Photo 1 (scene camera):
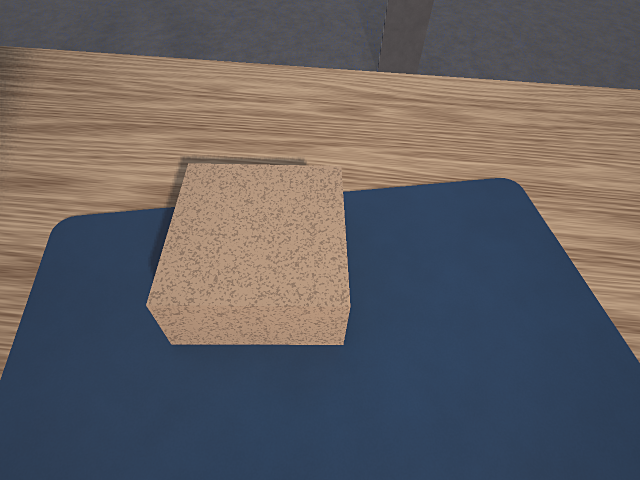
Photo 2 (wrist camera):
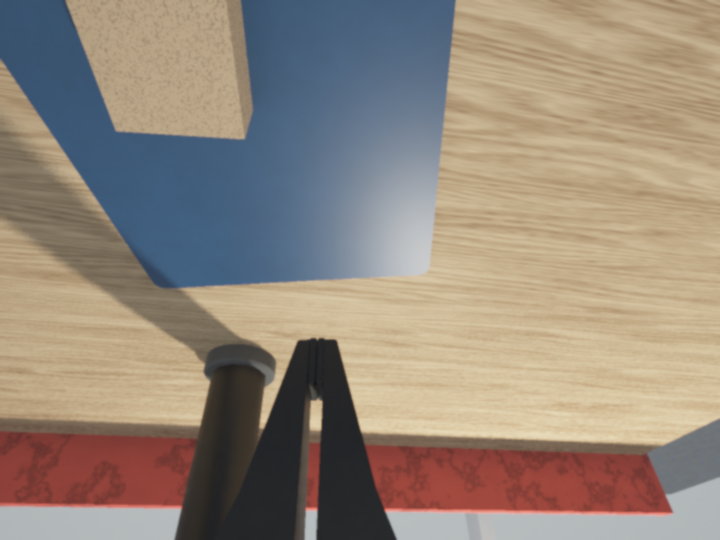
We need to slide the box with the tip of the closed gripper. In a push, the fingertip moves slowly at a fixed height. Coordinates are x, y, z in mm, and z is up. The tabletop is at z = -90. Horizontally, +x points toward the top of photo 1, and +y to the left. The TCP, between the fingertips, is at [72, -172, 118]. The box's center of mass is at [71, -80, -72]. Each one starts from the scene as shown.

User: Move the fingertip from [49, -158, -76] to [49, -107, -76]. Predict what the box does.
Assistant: It slides, and turns clockwise by about 10° (seen from above).

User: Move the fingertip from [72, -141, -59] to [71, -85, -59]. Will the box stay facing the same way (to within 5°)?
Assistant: Yes.

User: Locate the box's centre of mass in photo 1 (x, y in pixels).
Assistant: [261, 249]

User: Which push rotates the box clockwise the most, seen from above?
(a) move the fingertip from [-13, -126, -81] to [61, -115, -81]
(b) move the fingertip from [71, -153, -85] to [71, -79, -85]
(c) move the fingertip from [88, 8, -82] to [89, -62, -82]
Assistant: (c)

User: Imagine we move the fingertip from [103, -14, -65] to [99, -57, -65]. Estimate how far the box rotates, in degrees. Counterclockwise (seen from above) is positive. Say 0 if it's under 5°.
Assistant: -13

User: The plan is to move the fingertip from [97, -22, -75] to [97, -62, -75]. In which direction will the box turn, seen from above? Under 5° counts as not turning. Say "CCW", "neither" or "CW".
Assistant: CW
